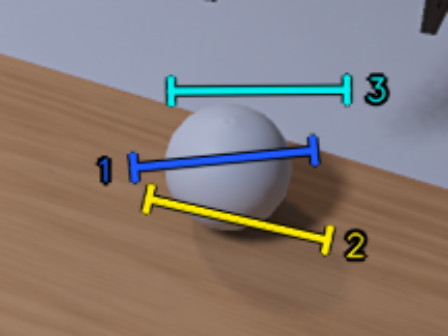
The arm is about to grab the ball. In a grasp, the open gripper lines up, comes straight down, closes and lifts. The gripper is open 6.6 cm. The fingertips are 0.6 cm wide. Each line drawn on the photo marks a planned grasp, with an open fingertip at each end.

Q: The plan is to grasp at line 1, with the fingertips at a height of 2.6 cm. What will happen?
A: It's held firmly, and lifts cleanly.
